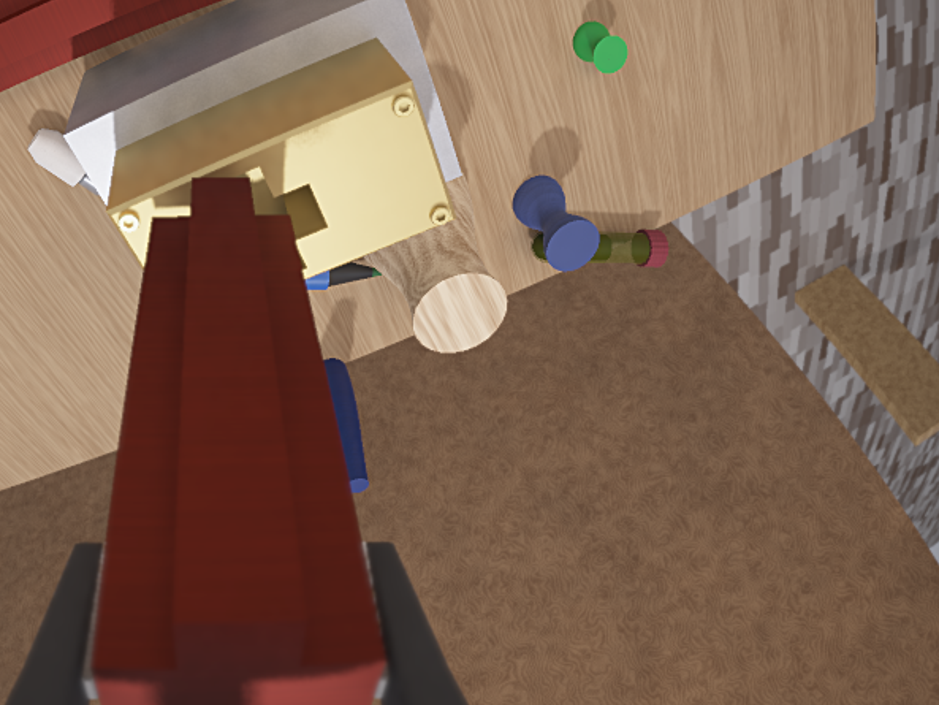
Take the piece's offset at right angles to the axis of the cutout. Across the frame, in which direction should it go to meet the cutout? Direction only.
right

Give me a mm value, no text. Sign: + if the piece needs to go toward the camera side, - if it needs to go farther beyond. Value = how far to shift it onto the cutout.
-8.3

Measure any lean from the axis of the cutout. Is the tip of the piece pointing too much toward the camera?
No

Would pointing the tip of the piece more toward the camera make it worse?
No

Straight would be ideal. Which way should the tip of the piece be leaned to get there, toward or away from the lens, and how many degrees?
Toward the lens, 6°

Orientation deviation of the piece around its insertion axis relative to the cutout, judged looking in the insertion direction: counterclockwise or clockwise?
clockwise
